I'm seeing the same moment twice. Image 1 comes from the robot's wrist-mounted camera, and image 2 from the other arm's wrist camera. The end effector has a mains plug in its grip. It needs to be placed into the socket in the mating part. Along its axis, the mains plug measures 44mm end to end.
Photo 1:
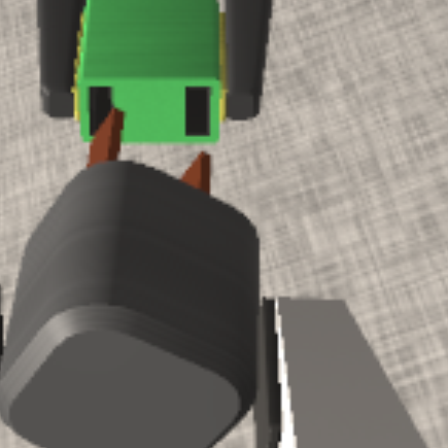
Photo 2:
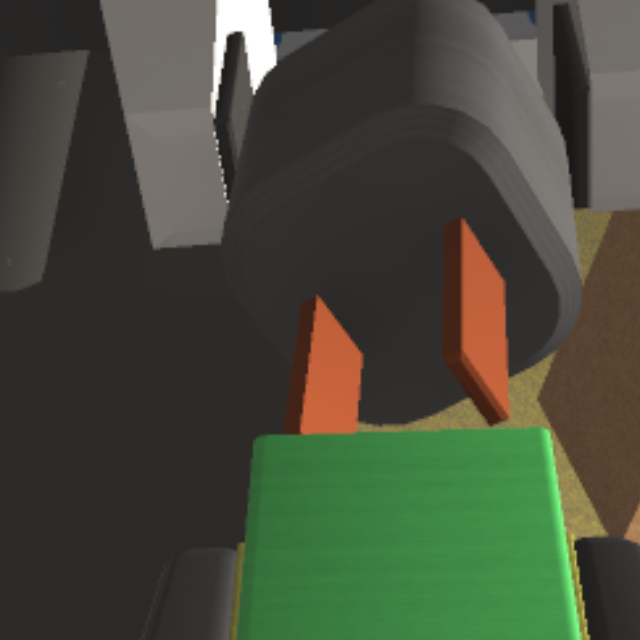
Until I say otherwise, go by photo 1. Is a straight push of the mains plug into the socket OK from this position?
Not yet. Swing the mains plug's tail end 3° right, pivoting on its leading end. Twist it 31° counterclockwise, as seen from its tail end. Then push it straight in.
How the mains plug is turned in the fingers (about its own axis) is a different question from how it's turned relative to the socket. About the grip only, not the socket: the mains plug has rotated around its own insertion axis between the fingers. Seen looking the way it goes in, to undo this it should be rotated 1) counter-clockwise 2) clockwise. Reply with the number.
1
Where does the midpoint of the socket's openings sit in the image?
(149, 111)
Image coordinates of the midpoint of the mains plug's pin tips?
(151, 146)
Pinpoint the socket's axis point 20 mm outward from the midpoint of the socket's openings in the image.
(145, 212)
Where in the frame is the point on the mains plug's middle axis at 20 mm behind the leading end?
(140, 253)
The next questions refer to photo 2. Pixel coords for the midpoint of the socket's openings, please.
(403, 498)
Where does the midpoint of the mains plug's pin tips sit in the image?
(394, 432)
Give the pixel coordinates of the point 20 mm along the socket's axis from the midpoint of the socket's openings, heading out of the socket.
(398, 329)
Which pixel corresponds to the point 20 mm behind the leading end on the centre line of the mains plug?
(402, 278)
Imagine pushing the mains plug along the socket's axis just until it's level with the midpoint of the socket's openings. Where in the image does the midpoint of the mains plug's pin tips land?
(396, 498)
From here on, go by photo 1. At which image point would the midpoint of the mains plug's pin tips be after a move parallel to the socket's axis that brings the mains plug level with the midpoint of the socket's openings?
(153, 111)
